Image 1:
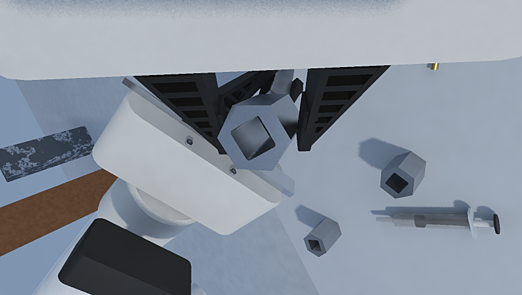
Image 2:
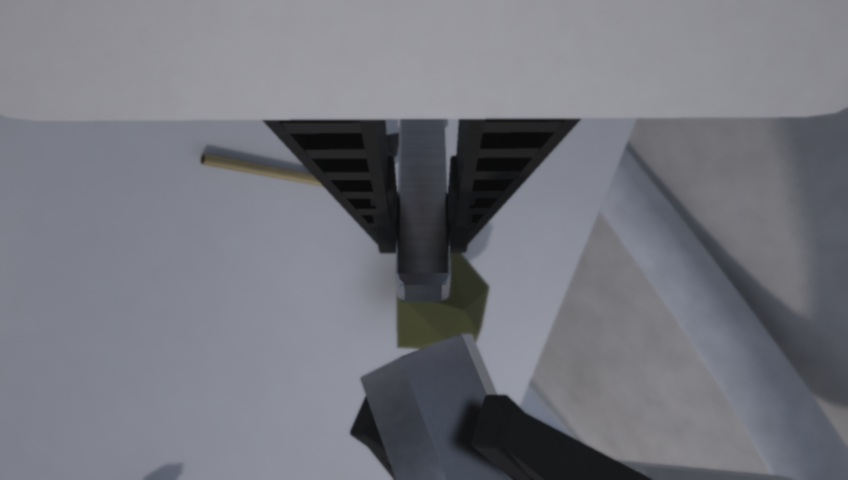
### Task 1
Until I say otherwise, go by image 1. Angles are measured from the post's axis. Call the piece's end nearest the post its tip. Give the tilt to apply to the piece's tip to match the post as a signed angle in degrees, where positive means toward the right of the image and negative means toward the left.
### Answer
-11°

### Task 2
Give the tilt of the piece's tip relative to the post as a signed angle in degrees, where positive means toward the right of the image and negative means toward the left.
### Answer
+11°

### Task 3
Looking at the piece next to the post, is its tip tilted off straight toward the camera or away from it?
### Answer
Its tip is tilted off away from the camera.

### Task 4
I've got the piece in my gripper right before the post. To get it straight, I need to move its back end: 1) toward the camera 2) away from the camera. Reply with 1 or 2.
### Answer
2

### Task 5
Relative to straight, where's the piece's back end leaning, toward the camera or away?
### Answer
It's leaning toward the camera.

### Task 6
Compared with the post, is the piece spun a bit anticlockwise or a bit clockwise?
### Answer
clockwise

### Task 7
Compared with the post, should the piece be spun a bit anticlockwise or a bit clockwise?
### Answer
anticlockwise

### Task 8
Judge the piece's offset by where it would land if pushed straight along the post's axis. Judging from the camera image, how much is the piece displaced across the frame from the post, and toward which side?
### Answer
3.0 mm toward the right

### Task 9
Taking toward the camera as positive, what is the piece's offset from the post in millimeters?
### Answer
2.6 mm
